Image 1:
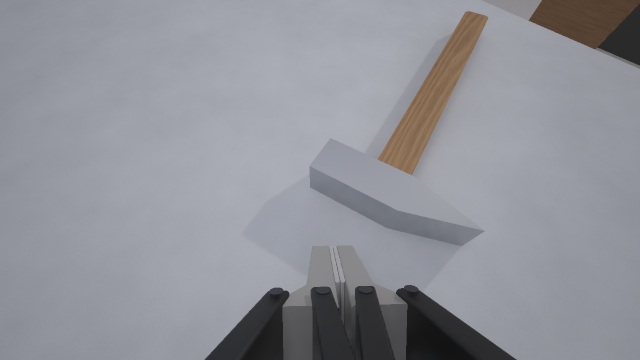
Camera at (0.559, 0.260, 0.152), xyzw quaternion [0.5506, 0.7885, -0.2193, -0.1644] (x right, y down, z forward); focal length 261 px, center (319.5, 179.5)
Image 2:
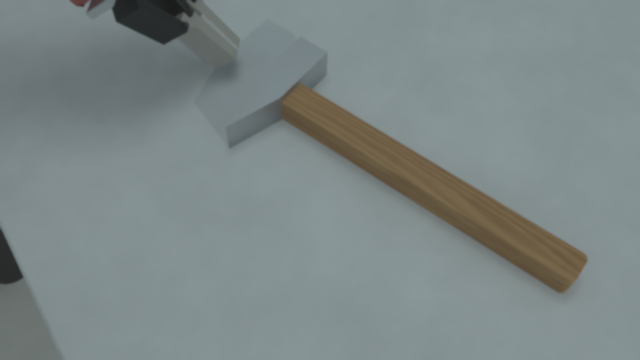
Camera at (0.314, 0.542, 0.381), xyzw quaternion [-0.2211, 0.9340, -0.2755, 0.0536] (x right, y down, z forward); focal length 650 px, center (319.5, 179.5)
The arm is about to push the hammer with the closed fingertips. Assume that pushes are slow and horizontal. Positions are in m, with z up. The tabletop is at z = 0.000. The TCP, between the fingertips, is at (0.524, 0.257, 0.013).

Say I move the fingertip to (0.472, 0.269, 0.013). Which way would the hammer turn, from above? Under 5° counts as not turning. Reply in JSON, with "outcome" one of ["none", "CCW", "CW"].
{"outcome": "none"}

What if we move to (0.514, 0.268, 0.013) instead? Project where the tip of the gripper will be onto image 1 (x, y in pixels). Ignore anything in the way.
(357, 254)

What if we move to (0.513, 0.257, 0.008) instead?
(338, 247)

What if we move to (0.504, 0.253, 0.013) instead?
(337, 229)

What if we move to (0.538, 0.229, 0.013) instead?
(271, 272)
